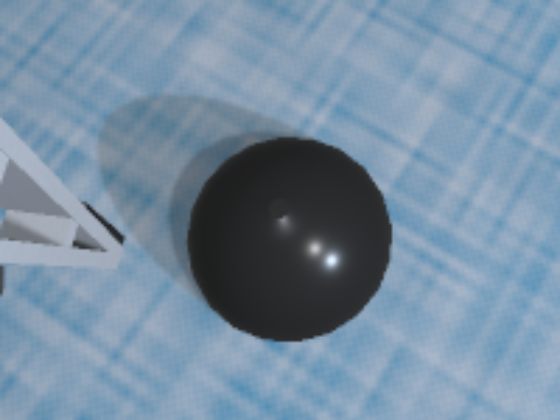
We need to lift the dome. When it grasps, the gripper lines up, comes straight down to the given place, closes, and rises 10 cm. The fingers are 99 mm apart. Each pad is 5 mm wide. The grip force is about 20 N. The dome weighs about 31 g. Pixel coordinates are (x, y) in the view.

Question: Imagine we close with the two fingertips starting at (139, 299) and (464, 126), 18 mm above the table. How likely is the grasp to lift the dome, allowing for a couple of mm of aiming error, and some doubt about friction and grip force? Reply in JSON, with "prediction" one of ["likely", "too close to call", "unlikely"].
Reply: {"prediction": "too close to call"}
